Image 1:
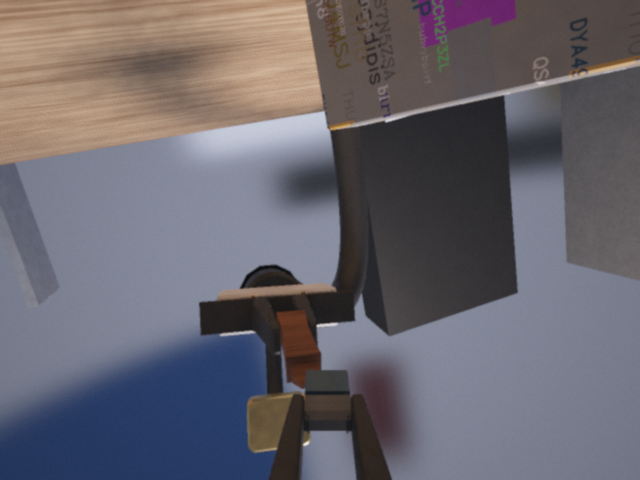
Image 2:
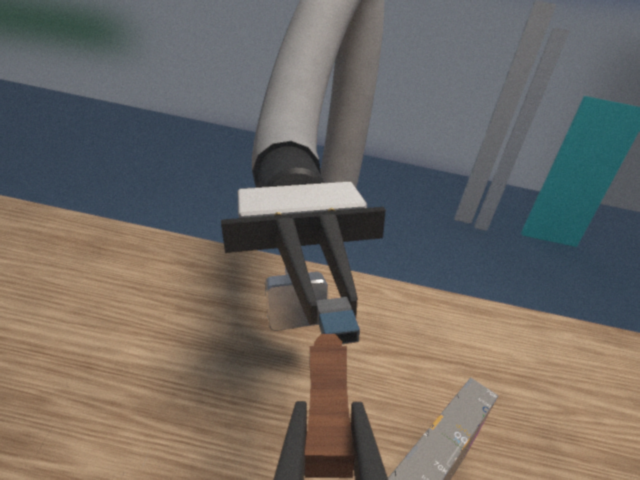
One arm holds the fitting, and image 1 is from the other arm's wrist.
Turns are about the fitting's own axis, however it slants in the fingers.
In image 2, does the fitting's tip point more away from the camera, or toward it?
Away
